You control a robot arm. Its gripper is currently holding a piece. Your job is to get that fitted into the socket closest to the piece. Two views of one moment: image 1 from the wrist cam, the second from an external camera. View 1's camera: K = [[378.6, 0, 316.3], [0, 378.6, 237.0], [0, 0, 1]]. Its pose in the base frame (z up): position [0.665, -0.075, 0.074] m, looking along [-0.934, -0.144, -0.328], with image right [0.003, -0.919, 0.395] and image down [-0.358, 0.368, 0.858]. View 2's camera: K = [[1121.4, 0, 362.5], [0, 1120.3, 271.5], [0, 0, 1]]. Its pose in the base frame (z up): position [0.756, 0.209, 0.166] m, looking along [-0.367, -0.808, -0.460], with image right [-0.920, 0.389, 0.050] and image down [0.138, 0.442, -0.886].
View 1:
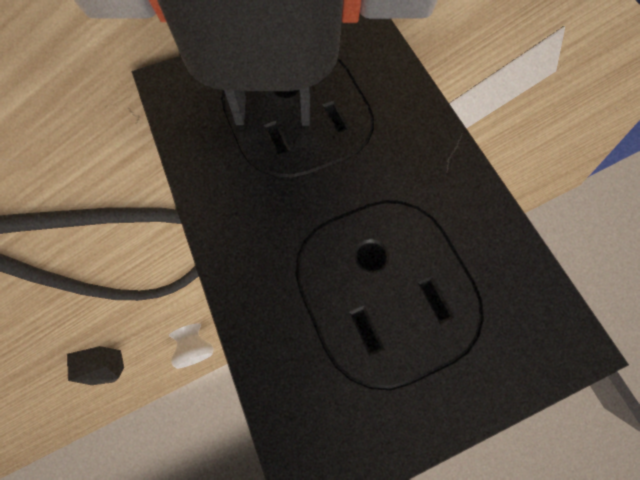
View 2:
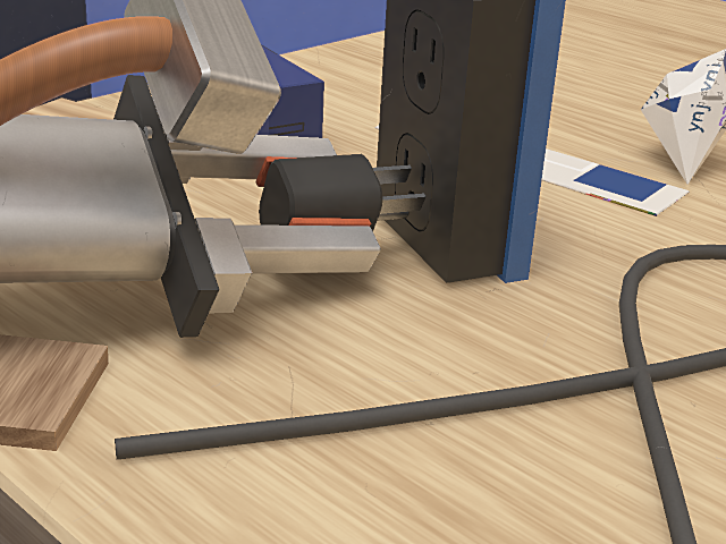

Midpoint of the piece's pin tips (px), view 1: x=274, y=90
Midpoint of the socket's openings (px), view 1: x=296, y=107
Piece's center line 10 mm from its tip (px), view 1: x=268, y=52
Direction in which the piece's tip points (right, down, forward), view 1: [-0.01, 0.31, 0.95]
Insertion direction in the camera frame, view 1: [0.00, 0.36, 0.93]
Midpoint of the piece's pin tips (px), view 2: x=411, y=198
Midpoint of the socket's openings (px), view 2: x=413, y=182
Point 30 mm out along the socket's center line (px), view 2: x=327, y=192
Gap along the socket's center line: 1.6 mm
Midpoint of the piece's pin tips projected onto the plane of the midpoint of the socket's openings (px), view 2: x=416, y=198
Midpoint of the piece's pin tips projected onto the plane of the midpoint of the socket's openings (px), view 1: x=275, y=96
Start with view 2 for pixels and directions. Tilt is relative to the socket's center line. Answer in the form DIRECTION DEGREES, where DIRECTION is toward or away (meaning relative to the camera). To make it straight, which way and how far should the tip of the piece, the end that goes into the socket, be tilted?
toward 2
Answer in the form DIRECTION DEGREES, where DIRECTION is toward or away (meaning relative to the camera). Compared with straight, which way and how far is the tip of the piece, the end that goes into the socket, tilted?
away 2
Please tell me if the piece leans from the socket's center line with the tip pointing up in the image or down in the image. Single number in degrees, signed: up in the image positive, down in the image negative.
-2
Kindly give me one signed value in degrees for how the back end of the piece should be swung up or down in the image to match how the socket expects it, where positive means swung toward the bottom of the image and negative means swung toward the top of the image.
+2°
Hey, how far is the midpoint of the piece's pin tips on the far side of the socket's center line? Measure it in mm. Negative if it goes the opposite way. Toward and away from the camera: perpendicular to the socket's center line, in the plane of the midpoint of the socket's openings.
-0.8
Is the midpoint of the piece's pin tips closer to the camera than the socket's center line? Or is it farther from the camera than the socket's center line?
Closer
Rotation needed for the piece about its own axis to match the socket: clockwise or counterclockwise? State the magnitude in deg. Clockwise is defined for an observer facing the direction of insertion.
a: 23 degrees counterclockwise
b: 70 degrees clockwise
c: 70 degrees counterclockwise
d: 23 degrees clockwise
a
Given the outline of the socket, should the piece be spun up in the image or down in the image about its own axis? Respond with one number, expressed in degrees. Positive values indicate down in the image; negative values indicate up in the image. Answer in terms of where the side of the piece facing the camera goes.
-23
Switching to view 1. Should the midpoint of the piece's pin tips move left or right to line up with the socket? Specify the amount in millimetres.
4.1 mm right
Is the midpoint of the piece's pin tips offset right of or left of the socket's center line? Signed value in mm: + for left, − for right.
4.1
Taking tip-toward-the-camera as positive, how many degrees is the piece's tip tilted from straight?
-3 degrees
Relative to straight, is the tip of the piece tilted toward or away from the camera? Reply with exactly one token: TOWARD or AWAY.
AWAY
